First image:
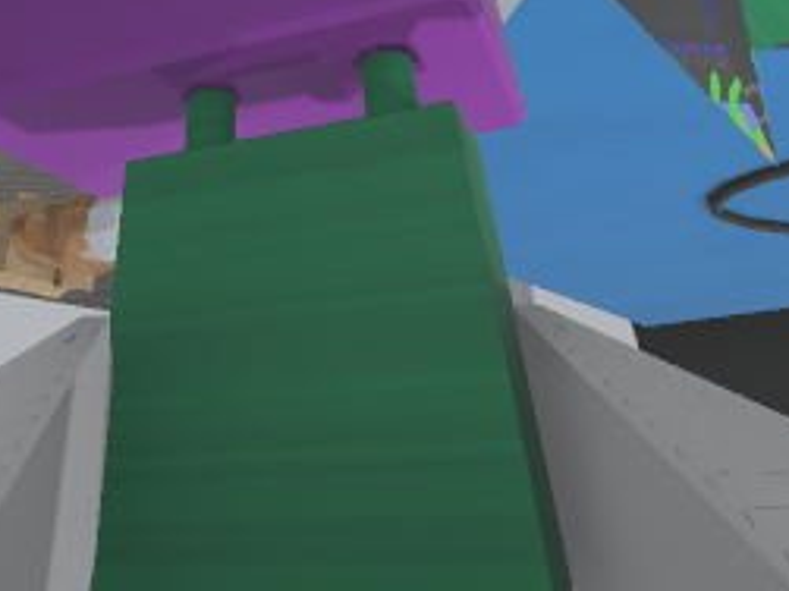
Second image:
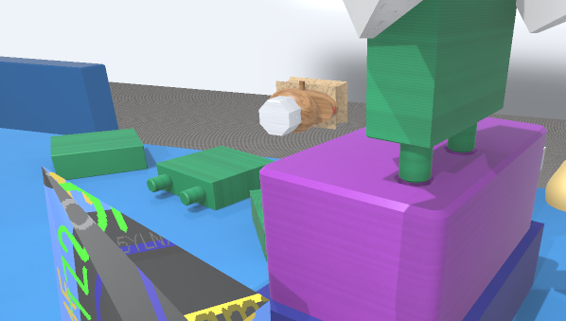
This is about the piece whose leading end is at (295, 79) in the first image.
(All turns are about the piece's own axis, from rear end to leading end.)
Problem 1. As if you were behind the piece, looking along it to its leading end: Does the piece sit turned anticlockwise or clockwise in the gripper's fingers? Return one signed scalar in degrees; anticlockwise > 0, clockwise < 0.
+23.4
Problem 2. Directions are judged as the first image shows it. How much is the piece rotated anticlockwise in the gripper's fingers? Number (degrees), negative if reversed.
+23.4
